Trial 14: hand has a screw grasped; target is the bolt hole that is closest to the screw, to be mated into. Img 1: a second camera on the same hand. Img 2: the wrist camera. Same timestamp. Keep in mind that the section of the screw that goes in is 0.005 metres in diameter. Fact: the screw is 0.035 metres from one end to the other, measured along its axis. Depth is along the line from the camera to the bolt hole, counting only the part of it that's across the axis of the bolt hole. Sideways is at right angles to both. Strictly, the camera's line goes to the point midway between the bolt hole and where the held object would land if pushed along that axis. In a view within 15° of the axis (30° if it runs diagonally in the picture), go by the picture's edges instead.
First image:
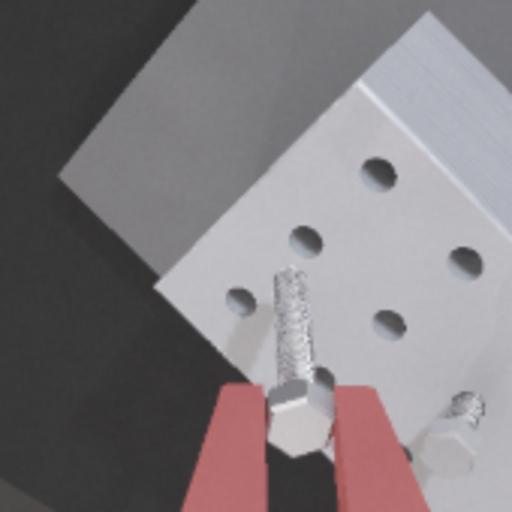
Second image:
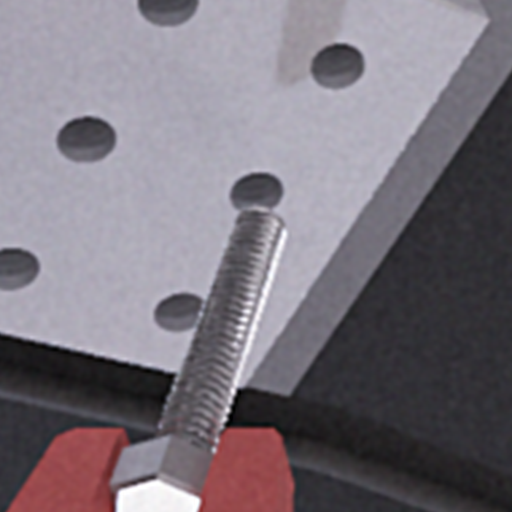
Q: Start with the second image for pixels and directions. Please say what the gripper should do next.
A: Tilt the screw's back end 23 degrees right, pivoting on its leading end. Shift the screw 2 mm away from the camera. Then slide it straight in.
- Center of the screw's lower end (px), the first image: (289, 280)
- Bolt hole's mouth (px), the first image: (305, 242)
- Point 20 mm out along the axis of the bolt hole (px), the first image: (254, 306)
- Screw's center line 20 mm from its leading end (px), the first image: (295, 359)
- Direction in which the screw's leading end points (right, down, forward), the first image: [0.02, -0.52, 0.85]
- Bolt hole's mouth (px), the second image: (256, 193)
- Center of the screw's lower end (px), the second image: (260, 224)
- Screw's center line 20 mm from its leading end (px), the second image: (207, 377)
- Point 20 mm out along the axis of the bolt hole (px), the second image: (294, 323)
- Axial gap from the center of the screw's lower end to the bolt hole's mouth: 8 mm
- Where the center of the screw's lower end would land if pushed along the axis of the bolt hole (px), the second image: (247, 176)
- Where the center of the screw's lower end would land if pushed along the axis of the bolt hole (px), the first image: (308, 256)

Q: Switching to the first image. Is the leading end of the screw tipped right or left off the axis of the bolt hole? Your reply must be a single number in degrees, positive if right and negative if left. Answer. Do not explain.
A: -19

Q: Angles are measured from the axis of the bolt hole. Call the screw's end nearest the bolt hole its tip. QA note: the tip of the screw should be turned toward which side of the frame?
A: Right
